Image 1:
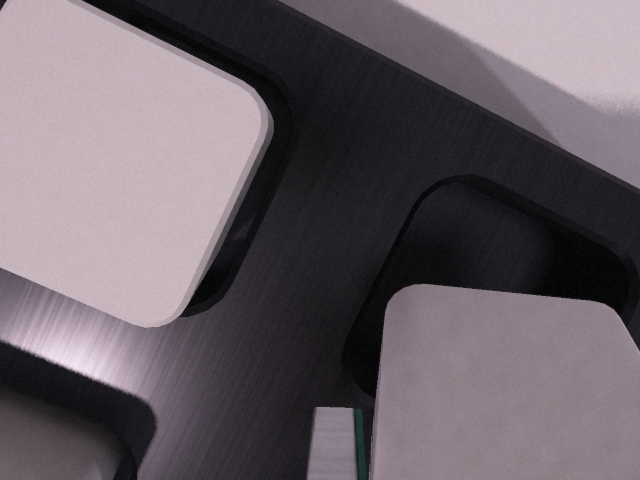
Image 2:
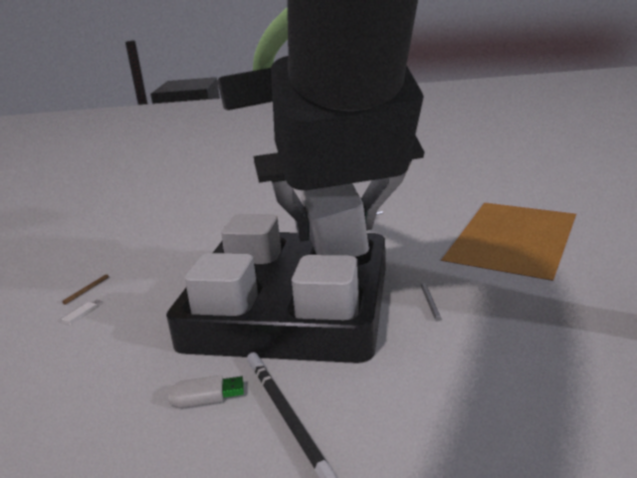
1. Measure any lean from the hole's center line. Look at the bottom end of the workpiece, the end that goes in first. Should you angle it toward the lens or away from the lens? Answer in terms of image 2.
toward

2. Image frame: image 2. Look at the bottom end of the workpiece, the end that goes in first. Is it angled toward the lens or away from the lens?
away

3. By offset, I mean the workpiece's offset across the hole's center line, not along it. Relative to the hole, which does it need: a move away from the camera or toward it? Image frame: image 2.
away

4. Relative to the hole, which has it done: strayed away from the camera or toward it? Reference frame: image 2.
toward

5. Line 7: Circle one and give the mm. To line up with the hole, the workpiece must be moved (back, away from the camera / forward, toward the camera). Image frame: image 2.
Back, away from the camera, 8 mm

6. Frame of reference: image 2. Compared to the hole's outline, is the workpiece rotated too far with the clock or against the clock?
against

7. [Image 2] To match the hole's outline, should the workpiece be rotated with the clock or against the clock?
with

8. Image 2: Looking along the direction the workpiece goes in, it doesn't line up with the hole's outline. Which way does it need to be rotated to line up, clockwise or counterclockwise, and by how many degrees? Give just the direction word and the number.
clockwise 23

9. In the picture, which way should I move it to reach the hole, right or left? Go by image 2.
right

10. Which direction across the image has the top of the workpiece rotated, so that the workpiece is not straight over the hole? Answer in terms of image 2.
Left
